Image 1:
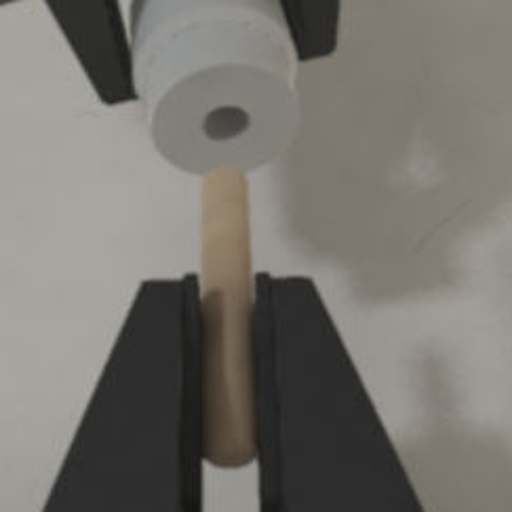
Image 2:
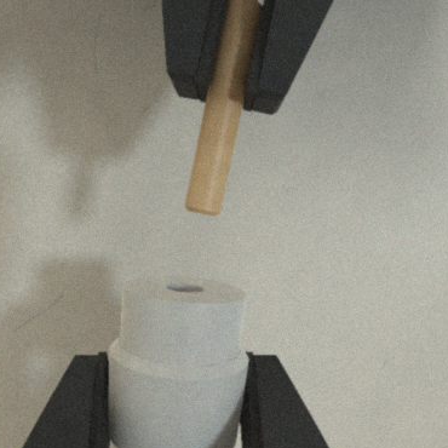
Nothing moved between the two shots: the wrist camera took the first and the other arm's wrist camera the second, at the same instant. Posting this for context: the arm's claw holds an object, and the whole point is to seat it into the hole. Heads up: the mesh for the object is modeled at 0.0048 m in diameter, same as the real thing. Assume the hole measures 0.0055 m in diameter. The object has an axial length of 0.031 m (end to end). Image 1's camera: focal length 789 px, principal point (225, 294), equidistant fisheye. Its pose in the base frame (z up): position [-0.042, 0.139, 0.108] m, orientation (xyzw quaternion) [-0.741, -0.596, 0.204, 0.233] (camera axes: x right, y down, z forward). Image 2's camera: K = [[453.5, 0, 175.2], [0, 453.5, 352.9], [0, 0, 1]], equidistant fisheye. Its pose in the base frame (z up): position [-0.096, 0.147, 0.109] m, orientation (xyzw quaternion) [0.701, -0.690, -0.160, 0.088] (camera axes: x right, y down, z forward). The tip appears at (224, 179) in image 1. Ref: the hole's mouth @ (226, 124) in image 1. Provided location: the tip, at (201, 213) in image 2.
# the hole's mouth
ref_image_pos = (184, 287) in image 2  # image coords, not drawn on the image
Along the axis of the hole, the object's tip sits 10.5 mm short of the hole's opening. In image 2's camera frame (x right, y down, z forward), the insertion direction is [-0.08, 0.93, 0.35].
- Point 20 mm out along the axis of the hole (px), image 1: (253, 260)
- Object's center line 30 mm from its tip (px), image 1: (230, 453)
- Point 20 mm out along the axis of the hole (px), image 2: (196, 142)
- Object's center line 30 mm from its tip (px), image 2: (245, 4)
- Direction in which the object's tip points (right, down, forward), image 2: [-0.19, 0.92, 0.33]
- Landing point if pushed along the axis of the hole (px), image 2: (194, 291)
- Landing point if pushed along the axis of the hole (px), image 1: (212, 112)

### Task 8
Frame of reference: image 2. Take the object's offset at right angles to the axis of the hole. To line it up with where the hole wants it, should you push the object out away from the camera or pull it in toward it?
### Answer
Push out

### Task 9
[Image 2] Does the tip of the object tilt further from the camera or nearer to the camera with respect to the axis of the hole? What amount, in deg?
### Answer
Nearer, 1 degree

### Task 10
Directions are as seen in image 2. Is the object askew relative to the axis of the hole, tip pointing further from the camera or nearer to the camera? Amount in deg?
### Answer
Nearer, 1 degree

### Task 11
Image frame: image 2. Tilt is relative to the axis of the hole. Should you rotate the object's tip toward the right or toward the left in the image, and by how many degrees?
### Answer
Toward the right, 7°
